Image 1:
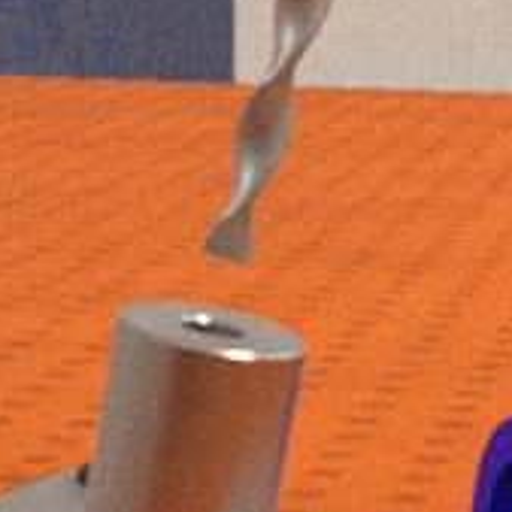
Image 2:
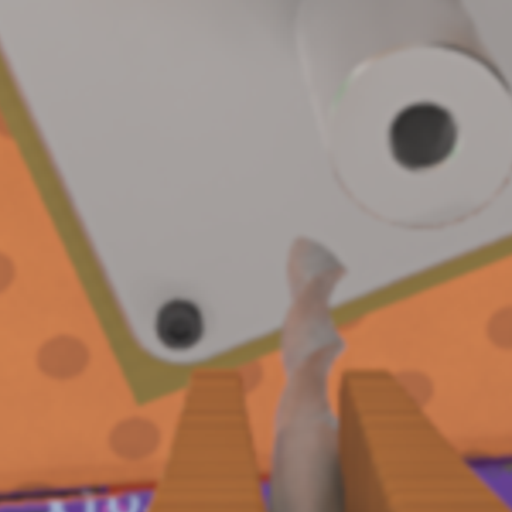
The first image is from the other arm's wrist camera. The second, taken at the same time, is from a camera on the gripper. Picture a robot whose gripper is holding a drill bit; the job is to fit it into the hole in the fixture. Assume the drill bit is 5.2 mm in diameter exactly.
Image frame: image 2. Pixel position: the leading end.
[317, 257]
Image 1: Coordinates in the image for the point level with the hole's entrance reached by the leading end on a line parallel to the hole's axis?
[218, 294]
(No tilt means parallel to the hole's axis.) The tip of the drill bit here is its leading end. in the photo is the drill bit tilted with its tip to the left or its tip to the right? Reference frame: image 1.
left
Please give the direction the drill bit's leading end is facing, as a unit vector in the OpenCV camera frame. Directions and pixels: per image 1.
[-0.30, 0.91, 0.27]
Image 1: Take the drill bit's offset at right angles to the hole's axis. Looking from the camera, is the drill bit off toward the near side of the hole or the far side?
Far side
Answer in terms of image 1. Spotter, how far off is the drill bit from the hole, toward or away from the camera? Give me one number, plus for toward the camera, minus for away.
-13.7 mm
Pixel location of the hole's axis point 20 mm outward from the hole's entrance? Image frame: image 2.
[467, 241]
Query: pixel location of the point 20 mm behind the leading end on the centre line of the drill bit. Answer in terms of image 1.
[287, 52]
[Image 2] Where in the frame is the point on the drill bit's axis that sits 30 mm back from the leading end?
[309, 440]
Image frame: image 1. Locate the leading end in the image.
[225, 257]
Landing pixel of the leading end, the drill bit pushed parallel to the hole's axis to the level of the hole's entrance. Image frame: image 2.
[313, 237]
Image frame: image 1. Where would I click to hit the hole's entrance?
[212, 326]
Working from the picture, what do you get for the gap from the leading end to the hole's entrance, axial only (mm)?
3.7 mm
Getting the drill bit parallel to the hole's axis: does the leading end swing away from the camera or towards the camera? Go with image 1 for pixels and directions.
away
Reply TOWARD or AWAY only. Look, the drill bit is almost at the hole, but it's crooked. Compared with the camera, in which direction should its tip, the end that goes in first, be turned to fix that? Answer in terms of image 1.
AWAY
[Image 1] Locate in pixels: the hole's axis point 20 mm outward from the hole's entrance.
[252, 109]
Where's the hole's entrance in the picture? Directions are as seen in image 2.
[424, 137]
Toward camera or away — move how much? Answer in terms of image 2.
6.1 mm toward the camera.
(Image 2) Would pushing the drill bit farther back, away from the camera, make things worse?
Yes
